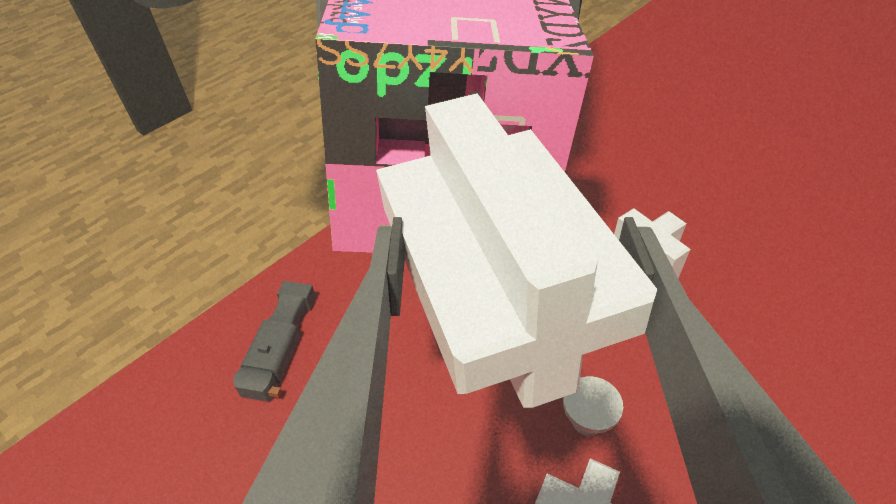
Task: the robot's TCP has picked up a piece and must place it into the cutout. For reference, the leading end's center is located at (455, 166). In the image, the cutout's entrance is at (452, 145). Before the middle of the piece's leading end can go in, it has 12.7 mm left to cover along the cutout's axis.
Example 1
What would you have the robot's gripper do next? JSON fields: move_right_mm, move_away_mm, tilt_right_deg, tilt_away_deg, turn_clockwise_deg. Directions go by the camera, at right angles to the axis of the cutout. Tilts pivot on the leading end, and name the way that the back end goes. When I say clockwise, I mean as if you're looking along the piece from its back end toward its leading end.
{"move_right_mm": -0.4, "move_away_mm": 2.6, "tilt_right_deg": -17, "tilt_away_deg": -2, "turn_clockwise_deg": 9}
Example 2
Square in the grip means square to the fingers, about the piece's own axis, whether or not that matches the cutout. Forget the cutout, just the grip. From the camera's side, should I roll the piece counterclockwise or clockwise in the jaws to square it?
clockwise
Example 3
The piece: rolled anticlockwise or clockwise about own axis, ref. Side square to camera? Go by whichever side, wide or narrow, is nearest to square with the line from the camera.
clockwise
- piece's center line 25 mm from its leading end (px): (497, 240)
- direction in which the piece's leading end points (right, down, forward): [-0.32, -0.66, 0.68]
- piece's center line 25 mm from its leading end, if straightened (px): (458, 242)
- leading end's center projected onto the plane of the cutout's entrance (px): (453, 135)
